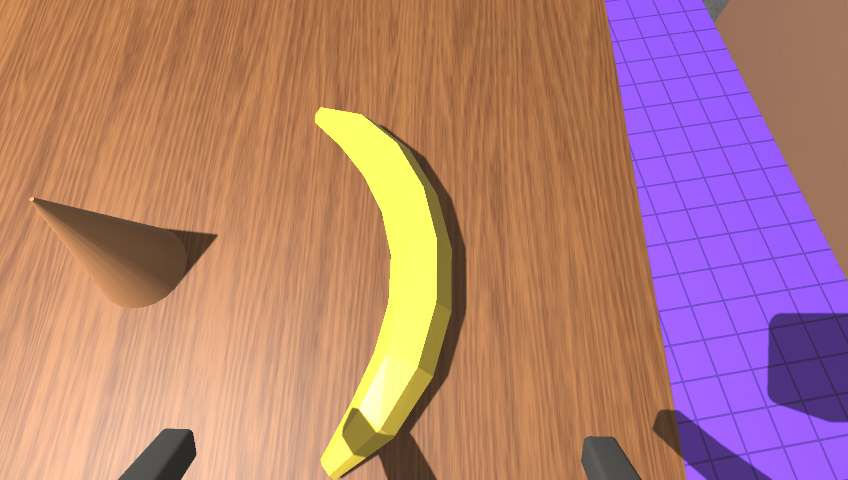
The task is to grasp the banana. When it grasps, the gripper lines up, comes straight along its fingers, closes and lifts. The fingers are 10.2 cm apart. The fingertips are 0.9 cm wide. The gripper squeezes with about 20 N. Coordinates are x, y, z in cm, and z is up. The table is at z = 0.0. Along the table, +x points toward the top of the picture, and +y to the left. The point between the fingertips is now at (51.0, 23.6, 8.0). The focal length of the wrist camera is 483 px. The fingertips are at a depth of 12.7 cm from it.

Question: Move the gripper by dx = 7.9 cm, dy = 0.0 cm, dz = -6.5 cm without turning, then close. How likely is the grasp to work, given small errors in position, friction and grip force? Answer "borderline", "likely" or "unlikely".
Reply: borderline

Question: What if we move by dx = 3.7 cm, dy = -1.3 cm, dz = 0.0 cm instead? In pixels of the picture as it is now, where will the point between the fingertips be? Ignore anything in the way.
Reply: (436, 309)

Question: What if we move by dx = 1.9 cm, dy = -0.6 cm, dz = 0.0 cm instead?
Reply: (410, 373)
